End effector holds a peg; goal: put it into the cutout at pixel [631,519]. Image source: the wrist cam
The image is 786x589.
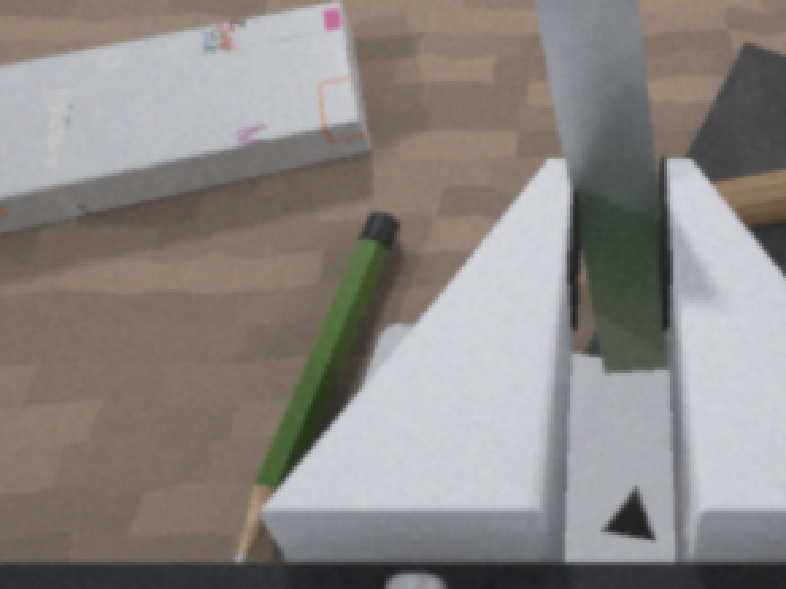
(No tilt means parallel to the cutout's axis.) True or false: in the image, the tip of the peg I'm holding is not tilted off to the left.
True
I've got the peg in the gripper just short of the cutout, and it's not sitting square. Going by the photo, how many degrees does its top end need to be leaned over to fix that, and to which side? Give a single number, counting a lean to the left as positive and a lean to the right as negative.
-7°
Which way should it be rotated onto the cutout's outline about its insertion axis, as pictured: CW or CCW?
CW
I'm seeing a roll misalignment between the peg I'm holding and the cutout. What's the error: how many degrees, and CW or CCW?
10° CCW
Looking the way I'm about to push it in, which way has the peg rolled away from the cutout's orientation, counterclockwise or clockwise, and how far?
Counterclockwise, 10°.
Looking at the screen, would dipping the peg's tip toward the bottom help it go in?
No
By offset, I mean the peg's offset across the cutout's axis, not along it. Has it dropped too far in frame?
No
